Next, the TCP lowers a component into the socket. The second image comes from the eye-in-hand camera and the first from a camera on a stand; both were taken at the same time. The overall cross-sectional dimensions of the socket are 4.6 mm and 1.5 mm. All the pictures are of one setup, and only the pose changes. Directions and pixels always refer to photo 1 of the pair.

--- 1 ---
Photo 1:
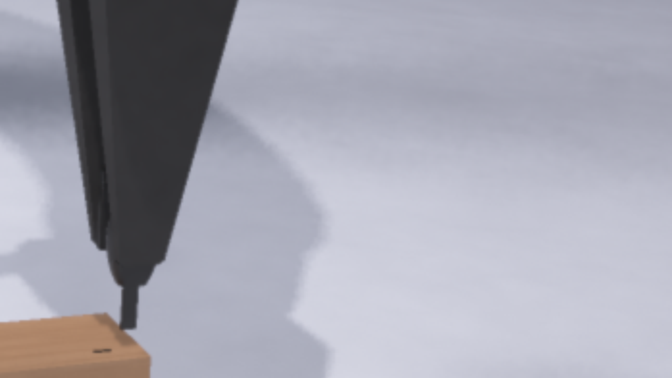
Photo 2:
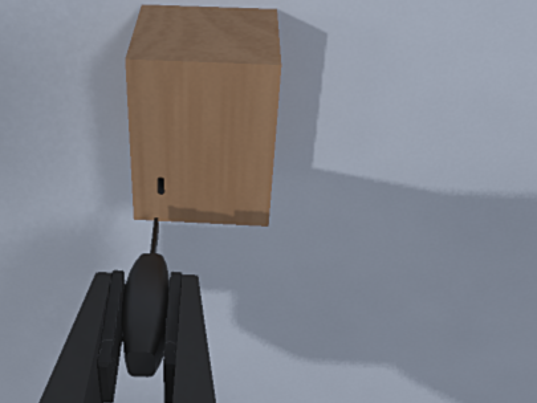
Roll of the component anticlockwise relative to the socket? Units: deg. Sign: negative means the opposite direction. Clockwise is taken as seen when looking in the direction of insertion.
0
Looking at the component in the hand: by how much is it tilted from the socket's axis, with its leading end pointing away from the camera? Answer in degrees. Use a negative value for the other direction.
-2
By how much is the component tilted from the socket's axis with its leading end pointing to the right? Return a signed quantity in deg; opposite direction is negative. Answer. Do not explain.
0
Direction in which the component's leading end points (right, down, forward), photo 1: [-0.08, 0.97, 0.24]

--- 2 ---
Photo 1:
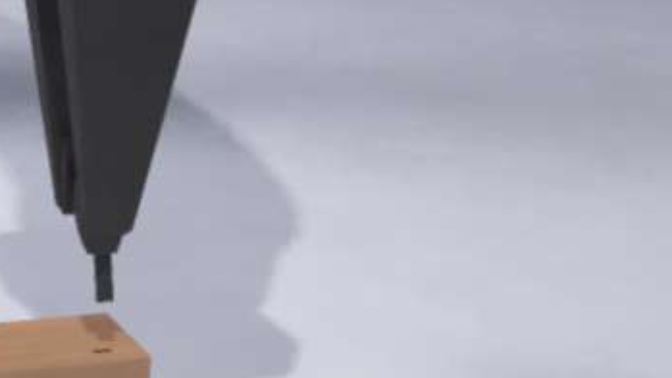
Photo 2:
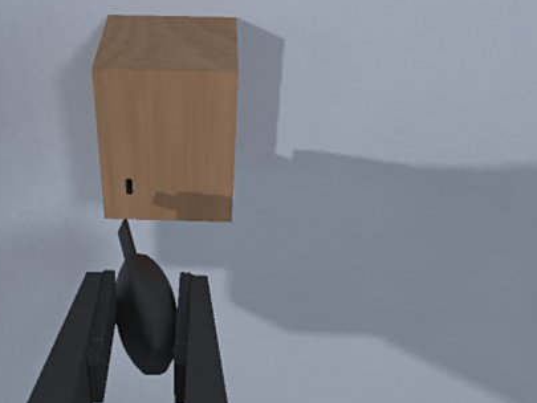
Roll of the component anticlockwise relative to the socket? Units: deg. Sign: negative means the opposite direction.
-23
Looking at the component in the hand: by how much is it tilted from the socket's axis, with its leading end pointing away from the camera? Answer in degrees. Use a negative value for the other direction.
-17
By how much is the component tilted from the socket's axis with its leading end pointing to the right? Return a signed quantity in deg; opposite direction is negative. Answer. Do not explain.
6
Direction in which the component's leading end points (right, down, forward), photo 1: [0.05, 1.00, 0.00]
